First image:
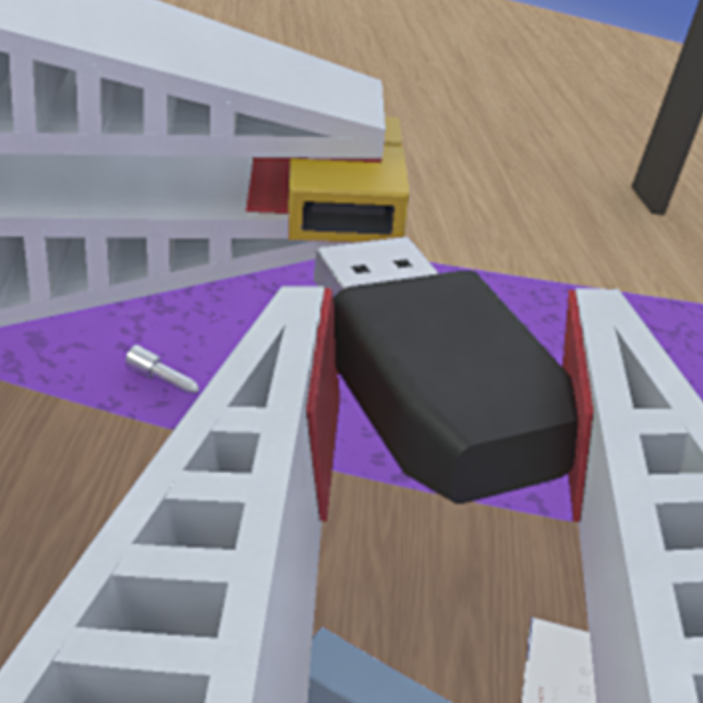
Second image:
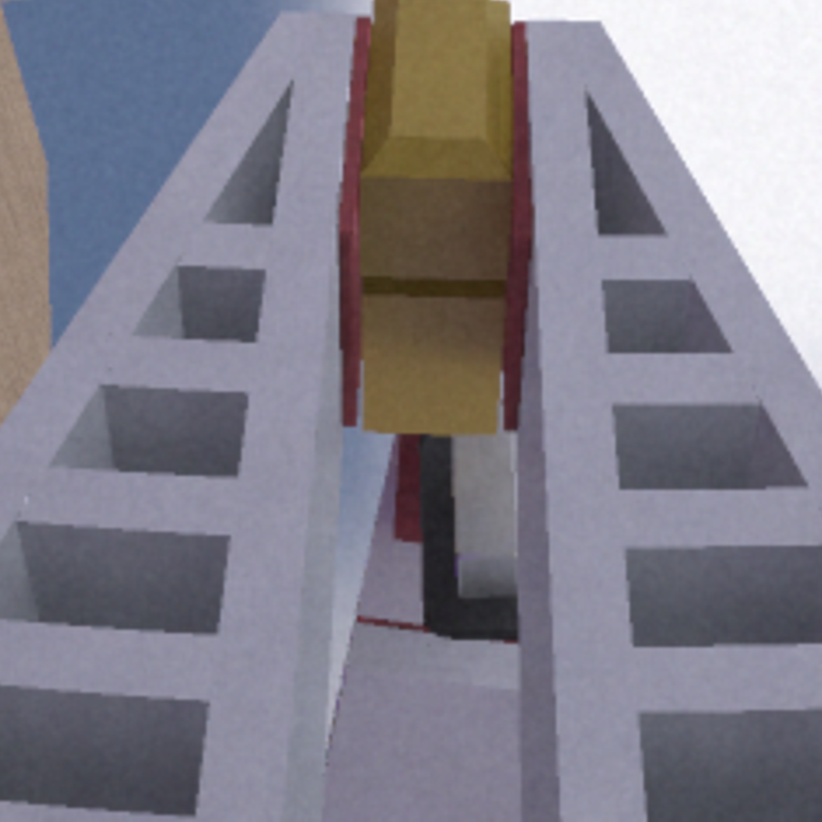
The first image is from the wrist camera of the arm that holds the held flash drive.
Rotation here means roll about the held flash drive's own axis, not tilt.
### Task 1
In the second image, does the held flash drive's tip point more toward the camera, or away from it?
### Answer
Toward

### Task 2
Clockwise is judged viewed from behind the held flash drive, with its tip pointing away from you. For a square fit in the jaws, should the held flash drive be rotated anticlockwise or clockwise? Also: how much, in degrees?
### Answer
Anticlockwise, 9°

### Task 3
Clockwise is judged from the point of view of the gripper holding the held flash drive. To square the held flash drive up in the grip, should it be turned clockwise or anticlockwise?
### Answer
Anticlockwise

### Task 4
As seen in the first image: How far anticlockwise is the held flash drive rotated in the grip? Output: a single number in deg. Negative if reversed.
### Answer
-9

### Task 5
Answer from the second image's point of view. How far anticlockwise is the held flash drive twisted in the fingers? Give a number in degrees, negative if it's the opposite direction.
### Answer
9
